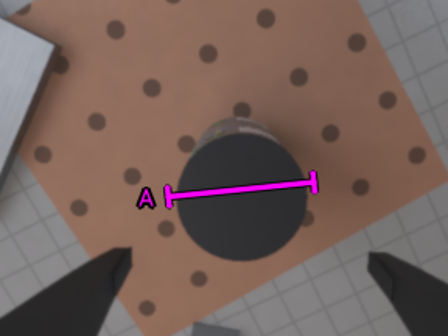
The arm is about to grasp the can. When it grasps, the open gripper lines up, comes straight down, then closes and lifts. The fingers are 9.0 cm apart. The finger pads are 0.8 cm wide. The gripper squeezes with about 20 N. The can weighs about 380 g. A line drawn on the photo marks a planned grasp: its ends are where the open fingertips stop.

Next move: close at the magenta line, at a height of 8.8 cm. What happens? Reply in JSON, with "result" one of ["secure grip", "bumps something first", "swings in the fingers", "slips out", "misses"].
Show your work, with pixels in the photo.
Open fingertips: (168, 196) and (313, 182)
Way in: clear.
The fingers overlap it by 2.2 cm from their tips.
Width at the pads: 7.3 cm
Once gripped, the pads press on it head-on.
Weight: about 380 g
Center of mass: (239, 176), 0.0 cm horizontally from the middle of where it's gripped
The pads can hold that.
Answer: {"result": "secure grip"}
